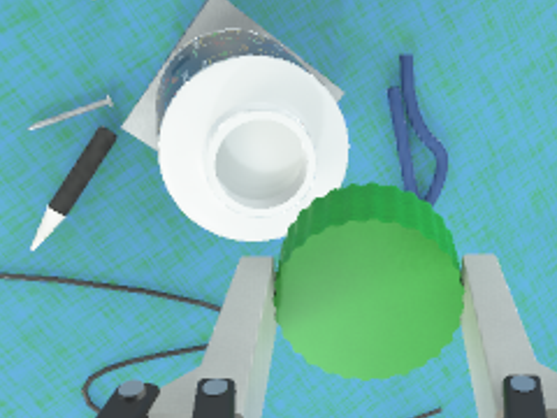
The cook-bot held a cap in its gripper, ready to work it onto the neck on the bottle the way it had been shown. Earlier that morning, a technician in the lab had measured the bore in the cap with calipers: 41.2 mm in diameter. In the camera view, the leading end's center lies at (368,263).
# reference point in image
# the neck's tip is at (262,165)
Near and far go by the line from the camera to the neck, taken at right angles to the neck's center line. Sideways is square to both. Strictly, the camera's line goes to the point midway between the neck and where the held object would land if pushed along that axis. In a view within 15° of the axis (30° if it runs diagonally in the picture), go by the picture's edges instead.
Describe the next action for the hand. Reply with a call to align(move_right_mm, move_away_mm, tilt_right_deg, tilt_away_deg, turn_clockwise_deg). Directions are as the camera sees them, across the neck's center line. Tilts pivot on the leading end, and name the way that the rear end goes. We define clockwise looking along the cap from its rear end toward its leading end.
align(-13.6, -9.1, 16, 1, 0)
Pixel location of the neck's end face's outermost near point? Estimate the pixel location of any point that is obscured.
(235,117)
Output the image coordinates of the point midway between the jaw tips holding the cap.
(368,286)
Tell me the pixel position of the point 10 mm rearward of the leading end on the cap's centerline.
(369,283)
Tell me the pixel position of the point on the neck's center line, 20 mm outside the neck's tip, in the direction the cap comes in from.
(270,182)
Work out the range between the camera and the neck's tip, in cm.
27.7 cm
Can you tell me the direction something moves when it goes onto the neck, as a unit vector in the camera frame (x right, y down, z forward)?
[-0.27, -0.41, 0.87]
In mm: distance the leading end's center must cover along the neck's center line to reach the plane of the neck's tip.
Unclear from this far: roughly 66 to 95 mm. A closer look would settle it.
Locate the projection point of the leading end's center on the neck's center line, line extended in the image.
(307,261)
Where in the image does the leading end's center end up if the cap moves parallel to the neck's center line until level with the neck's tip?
(307,168)
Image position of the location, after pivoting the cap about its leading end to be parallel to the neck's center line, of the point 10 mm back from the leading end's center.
(379,279)
